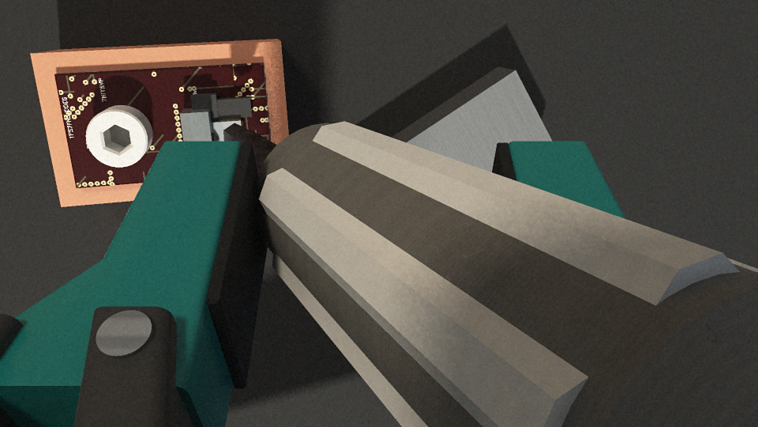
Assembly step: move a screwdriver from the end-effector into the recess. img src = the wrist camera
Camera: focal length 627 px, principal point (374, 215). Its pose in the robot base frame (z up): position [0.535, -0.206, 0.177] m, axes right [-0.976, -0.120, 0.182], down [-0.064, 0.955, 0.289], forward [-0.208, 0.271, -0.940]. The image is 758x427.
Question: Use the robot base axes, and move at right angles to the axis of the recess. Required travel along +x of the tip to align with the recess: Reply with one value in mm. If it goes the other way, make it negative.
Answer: 25
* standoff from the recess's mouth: 8 mm
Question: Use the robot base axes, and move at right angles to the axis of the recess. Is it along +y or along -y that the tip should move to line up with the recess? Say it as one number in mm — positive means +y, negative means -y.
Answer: 4
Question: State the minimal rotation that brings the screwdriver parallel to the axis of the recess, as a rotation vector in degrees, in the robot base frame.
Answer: [-2, 14, 0]
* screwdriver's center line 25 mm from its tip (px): (265, 156)
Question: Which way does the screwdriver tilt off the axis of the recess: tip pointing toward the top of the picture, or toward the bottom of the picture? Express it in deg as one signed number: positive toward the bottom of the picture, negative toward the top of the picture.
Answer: 0
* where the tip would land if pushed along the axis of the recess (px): (236, 130)
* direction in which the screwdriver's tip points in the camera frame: [-0.41, -0.26, 0.87]
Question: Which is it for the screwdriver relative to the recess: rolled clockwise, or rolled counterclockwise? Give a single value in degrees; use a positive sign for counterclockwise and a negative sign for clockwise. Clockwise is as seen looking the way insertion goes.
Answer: -2
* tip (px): (235, 135)
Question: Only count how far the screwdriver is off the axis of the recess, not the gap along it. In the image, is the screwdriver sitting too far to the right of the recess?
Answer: Yes
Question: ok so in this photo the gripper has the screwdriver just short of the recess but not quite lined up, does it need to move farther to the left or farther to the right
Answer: farther to the left
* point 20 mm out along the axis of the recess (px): (94, 157)
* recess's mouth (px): (116, 139)
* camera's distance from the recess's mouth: 14.9 cm
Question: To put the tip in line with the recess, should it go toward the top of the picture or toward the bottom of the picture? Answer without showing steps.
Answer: down
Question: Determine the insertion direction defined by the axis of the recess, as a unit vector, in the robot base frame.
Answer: [0.00, 0.00, -1.00]
